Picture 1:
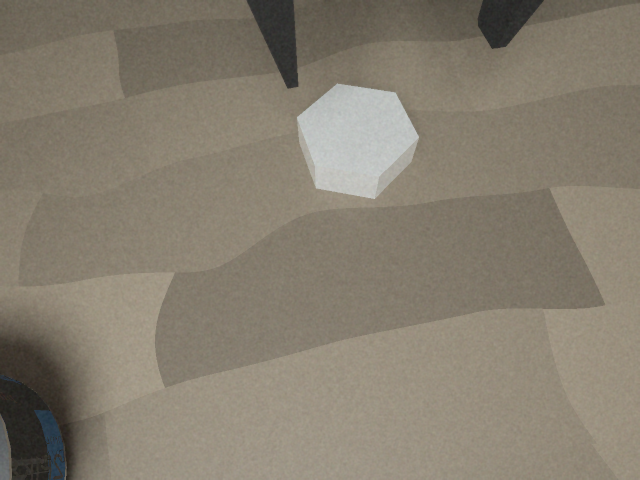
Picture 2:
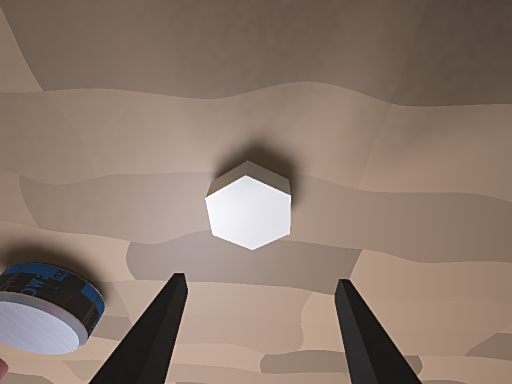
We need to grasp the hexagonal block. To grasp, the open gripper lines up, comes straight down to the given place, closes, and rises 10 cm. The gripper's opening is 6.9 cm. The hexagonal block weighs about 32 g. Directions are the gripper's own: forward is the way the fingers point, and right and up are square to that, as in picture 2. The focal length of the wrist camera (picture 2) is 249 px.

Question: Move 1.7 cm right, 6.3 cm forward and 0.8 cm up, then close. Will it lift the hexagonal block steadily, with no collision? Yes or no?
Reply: No
